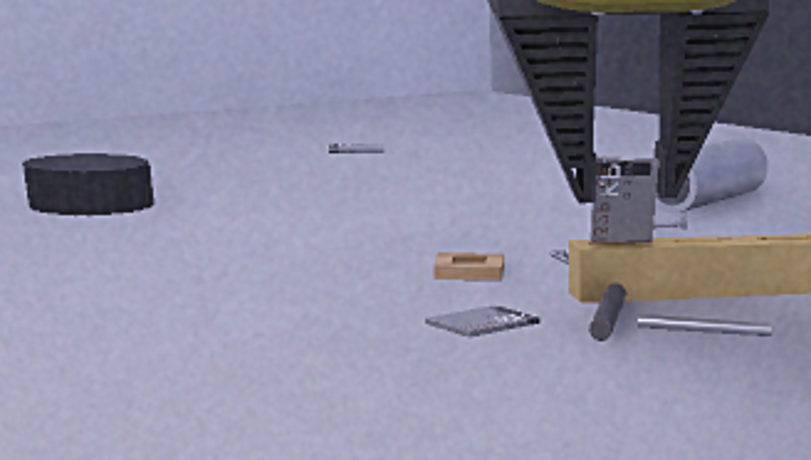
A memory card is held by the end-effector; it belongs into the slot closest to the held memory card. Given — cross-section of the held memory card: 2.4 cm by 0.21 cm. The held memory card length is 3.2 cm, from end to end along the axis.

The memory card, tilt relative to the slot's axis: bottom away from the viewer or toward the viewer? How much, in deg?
away, 9 degrees
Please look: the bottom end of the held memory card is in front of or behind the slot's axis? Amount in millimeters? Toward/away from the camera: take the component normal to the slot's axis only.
Unclear from this view: probably between 6.0 mm in front and 14.0 mm behind. I'd look again from closer, or from another side.
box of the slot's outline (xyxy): [588, 241, 652, 244]
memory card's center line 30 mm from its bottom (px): x=626, y=163
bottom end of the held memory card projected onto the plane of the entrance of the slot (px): x=621, y=242
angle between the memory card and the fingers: 6 degrees
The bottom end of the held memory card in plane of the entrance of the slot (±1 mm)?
yes
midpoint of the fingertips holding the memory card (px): x=624, y=195
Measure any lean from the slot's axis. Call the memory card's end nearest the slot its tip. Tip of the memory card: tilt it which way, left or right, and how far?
4° to the right
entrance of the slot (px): x=620, y=242
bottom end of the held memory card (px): x=621, y=241
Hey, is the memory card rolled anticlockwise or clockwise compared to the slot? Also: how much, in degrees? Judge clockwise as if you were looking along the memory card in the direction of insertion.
0 degrees
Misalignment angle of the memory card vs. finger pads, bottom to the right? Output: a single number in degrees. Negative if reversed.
-4
